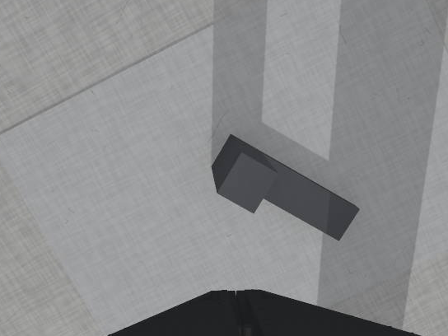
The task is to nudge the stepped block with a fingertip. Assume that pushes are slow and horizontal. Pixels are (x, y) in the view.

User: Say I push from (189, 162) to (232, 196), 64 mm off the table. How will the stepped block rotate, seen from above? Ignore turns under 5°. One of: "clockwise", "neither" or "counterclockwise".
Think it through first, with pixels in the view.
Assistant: In the view, it goes mostly right.
The center of mass is at (260, 178). Projected to the push's height, it's at (270, 194).
The push's line passes below the center of mass.
Pushing right, below the center of mass, turns it counterclockwise.
Answer: counterclockwise
